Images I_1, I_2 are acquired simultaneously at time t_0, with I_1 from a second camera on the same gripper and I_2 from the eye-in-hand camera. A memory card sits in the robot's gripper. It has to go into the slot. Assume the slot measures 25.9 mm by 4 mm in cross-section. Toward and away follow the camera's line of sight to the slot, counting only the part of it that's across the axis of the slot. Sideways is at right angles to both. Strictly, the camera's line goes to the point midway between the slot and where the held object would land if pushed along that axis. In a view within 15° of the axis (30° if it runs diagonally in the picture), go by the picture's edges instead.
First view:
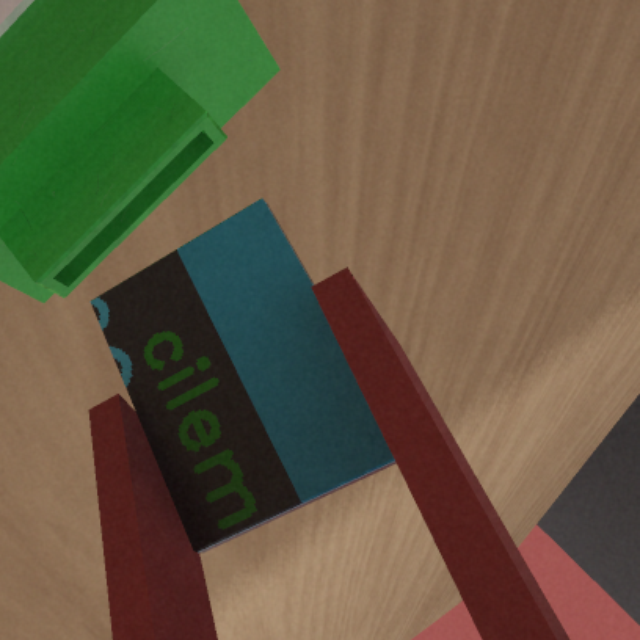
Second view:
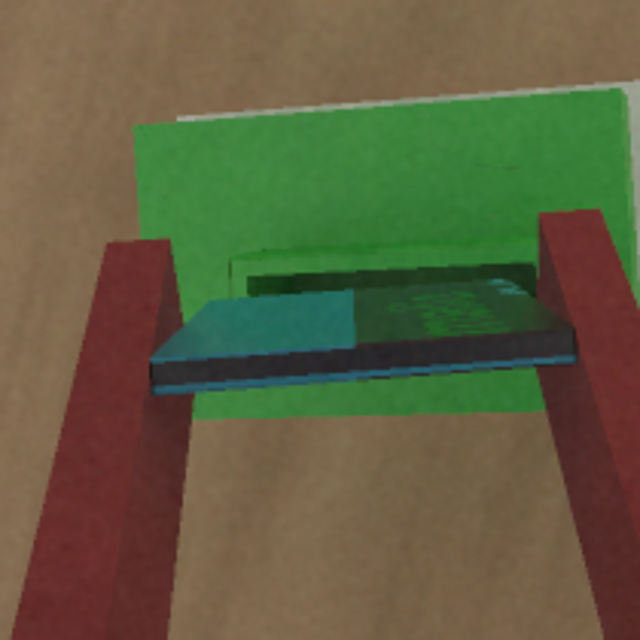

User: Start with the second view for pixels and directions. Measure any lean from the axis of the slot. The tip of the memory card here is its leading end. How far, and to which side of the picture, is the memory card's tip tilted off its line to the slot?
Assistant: 15° to the left
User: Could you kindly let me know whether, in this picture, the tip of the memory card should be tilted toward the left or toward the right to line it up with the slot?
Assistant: The tip should be tilted toward the right.
